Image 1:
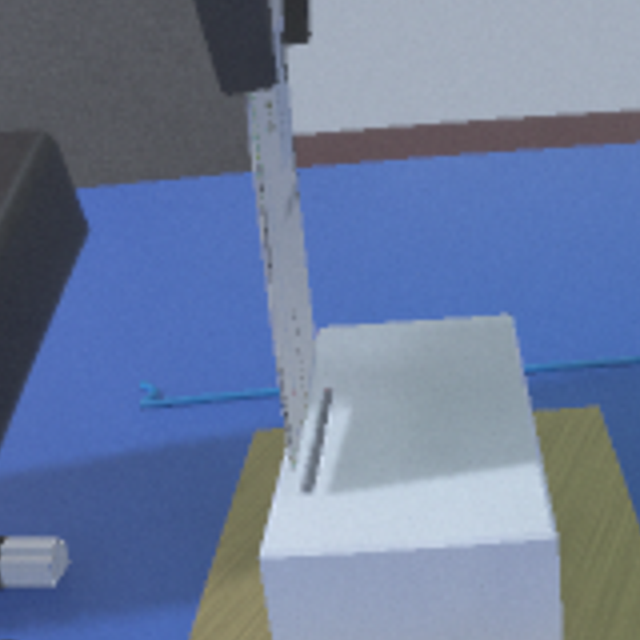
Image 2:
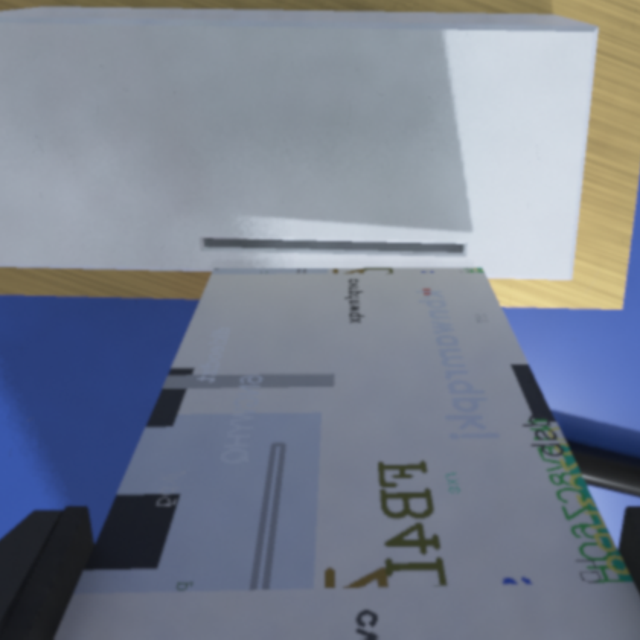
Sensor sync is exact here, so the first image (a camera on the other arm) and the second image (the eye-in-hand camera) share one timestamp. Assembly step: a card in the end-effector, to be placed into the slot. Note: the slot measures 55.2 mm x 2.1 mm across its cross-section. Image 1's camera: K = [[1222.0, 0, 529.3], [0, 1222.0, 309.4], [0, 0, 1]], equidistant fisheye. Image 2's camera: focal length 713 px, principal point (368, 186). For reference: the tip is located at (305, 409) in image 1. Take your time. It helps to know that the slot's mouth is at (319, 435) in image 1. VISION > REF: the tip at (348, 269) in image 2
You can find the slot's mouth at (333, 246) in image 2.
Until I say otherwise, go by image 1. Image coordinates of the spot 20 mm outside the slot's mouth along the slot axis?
(308, 347)
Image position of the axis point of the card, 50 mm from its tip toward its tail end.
(278, 177)
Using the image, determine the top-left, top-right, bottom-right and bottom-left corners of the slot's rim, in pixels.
(324, 388), (333, 388), (313, 491), (302, 492)
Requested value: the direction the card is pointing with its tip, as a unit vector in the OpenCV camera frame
[0.04, 0.93, 0.37]
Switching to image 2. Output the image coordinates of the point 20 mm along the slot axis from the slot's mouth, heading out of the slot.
(325, 286)
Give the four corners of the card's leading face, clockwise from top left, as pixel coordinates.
(220, 268), (475, 266), (475, 270), (221, 272)
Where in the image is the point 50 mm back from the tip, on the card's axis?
(352, 417)
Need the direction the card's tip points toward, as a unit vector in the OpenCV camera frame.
[-0.04, -0.29, 0.96]
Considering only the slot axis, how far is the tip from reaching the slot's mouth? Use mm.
7.7 mm
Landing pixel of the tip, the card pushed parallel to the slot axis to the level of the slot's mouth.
(350, 255)
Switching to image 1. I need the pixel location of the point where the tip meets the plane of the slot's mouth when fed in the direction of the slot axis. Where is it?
(309, 443)
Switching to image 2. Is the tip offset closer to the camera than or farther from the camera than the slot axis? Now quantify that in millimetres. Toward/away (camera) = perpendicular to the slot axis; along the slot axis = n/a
Farther, 1.3 mm
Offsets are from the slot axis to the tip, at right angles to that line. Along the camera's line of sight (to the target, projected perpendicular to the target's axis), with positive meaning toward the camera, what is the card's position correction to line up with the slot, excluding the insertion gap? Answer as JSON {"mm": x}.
{"mm": 1.3}
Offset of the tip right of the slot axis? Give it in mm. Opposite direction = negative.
4.0
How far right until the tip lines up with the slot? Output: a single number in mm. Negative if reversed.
-4.0
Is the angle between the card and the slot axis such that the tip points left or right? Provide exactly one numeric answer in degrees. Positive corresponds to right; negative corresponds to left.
-3
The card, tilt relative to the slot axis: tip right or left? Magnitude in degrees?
Left, 3 degrees
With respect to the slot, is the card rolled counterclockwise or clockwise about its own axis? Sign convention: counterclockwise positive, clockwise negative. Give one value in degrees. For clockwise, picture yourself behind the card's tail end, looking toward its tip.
0
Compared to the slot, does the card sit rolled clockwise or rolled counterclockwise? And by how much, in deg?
0 degrees
